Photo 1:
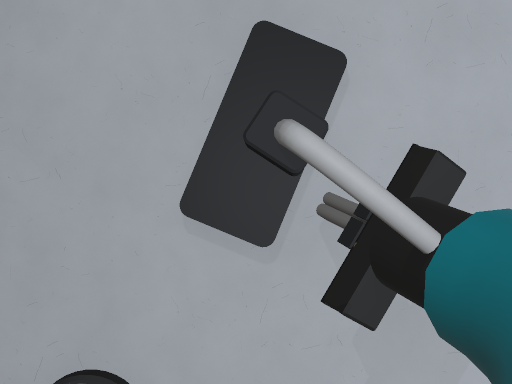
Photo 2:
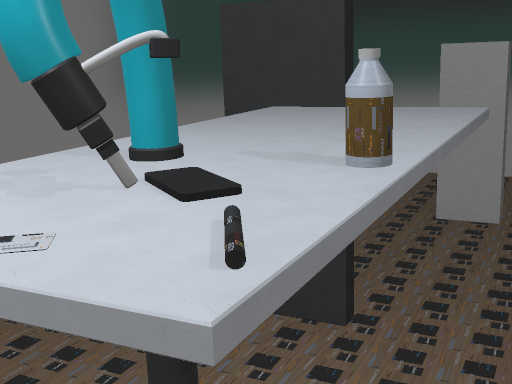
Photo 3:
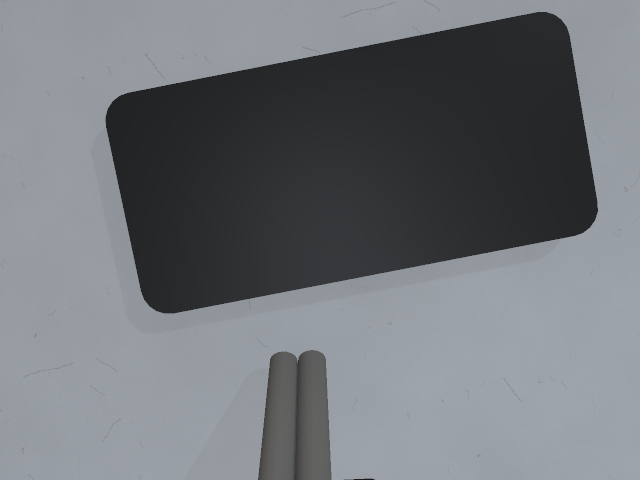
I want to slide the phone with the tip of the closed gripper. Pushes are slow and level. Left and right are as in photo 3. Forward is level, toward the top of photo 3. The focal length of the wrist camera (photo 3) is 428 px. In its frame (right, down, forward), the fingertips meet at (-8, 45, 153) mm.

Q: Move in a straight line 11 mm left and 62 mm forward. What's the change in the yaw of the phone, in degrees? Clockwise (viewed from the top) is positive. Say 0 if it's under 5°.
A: 23
